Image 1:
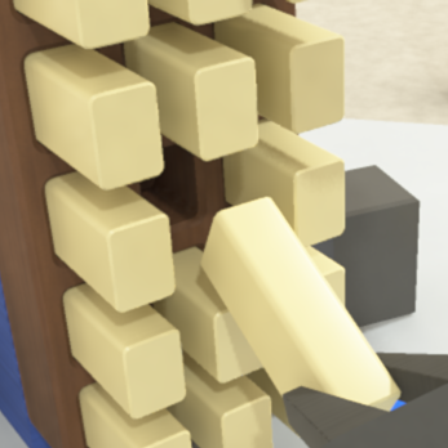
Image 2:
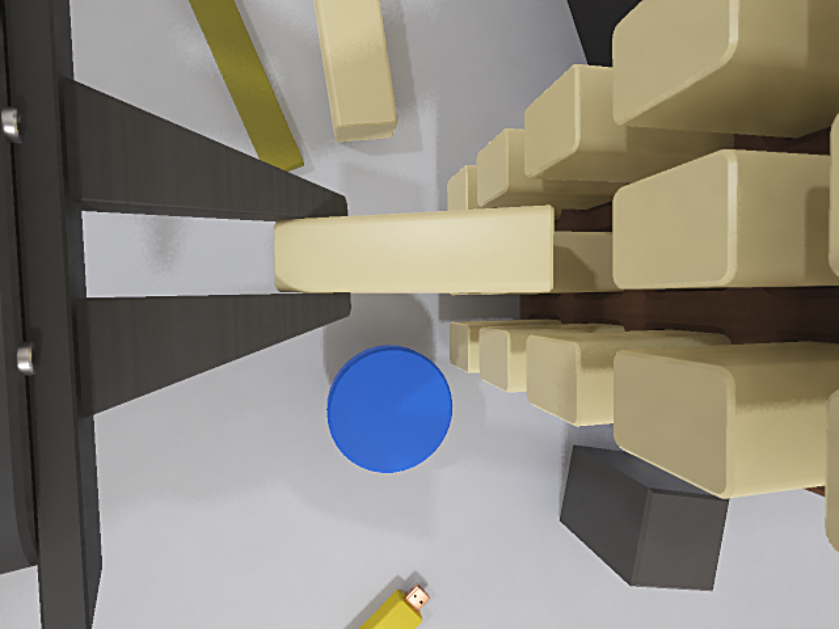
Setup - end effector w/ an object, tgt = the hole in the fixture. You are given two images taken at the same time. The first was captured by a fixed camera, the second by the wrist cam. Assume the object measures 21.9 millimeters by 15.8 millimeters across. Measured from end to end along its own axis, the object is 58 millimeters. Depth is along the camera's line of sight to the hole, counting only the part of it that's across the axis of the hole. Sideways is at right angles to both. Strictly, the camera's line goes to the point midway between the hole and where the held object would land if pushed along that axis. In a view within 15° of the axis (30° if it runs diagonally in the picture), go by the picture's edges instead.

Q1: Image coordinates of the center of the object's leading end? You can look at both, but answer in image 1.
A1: (234, 230)

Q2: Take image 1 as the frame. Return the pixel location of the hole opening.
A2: (172, 188)

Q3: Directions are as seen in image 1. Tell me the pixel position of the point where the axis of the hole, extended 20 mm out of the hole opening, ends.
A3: (211, 215)

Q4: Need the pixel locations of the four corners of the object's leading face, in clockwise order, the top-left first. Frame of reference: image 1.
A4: (216, 212), (269, 195), (250, 247), (200, 264)

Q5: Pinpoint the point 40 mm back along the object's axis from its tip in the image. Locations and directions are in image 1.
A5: (318, 361)

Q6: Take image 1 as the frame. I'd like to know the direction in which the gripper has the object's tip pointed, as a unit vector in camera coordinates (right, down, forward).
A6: [-0.50, -0.78, 0.38]

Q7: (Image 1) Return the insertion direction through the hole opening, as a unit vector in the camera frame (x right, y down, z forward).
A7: [-0.57, -0.42, 0.70]

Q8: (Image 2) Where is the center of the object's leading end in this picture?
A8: (552, 252)

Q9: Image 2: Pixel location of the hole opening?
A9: (680, 253)

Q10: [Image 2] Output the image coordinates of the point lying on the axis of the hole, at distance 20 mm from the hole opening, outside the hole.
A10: (599, 253)

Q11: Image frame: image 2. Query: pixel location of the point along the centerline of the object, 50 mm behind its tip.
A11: (330, 258)

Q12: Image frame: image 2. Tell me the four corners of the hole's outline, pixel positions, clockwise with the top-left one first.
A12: (644, 223), (726, 204), (725, 290), (644, 292)

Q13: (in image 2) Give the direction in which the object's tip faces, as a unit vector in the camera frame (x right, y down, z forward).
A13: [0.96, 0.01, -0.28]

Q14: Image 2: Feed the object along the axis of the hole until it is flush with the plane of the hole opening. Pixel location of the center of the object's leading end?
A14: (681, 253)

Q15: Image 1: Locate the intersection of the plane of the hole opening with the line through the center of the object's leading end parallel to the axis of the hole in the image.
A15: (171, 187)

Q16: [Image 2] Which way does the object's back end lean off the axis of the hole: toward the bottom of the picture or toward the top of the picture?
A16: down

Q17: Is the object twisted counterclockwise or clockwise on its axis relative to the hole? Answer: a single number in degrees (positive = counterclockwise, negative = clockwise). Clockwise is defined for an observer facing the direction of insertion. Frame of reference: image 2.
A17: 0

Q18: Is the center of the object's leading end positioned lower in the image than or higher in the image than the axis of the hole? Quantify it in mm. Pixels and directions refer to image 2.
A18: 0.0 mm

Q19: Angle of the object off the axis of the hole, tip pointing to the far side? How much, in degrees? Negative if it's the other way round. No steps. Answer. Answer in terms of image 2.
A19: -28

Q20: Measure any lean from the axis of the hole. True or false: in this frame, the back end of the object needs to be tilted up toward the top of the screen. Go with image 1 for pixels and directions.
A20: True

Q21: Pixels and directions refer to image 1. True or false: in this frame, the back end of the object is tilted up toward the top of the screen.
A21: False
